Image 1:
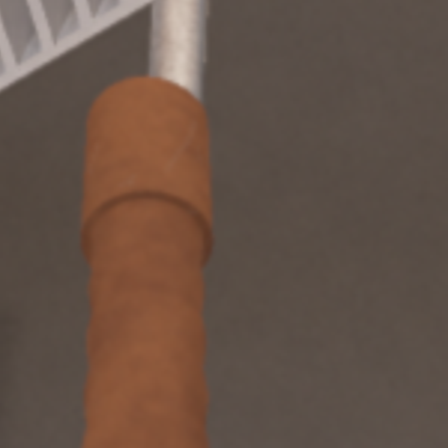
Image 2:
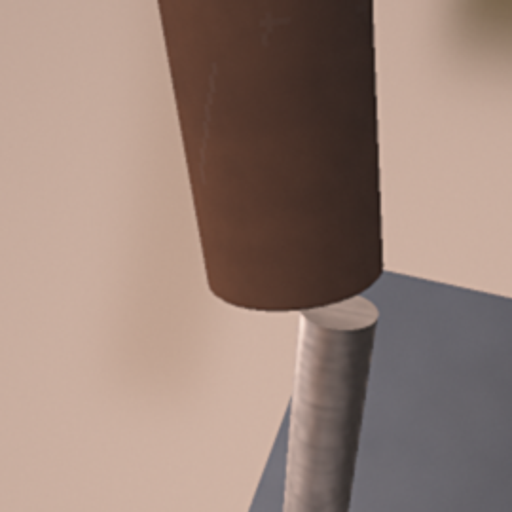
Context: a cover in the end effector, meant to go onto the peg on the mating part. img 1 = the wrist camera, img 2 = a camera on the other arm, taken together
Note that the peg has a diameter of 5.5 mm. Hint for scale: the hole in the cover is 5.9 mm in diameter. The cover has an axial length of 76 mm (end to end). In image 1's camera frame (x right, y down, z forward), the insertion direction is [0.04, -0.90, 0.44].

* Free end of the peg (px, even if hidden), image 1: (174, 123)
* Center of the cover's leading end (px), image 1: (147, 127)
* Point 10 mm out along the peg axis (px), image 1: (170, 206)
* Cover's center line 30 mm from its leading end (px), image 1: (146, 365)
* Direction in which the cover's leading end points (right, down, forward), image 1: [-0.01, -0.81, 0.59]
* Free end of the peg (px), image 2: (338, 309)
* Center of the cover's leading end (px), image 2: (296, 277)
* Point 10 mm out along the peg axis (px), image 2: (355, 161)
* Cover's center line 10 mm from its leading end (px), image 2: (277, 108)
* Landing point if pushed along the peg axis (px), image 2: (293, 319)
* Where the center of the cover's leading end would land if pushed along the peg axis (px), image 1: (149, 102)
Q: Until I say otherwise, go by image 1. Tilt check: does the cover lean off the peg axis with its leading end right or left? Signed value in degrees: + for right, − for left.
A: -2
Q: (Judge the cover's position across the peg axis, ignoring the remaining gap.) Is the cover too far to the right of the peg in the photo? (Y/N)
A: N
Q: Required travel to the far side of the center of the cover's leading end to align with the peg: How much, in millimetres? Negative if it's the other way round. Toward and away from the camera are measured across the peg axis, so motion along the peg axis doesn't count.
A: 3
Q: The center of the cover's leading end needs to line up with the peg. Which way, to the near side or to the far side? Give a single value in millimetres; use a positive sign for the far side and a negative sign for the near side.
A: 3
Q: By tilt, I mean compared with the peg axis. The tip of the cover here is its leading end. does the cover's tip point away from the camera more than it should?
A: yes
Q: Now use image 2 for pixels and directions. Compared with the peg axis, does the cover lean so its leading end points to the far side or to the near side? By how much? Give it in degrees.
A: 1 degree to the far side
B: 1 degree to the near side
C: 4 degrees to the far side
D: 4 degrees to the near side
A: D
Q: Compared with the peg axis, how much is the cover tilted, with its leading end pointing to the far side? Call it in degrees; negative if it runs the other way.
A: -4
